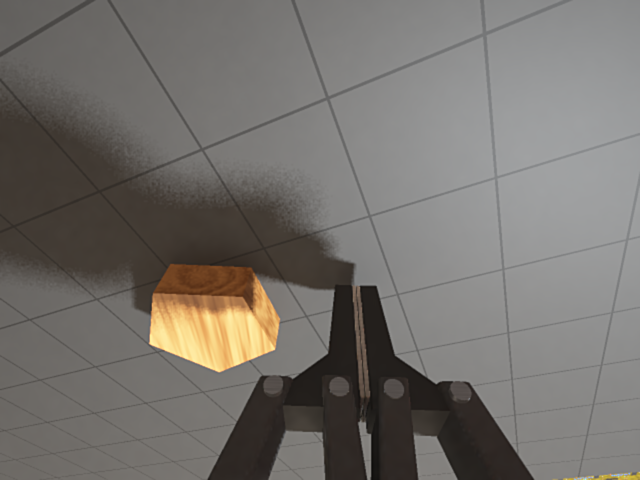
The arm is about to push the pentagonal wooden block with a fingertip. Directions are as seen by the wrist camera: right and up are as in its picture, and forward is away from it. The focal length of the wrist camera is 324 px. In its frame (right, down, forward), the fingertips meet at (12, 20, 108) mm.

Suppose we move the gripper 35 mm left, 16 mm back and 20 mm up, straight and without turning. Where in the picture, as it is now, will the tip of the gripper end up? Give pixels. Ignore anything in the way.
(238, 238)

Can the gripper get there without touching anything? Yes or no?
Yes
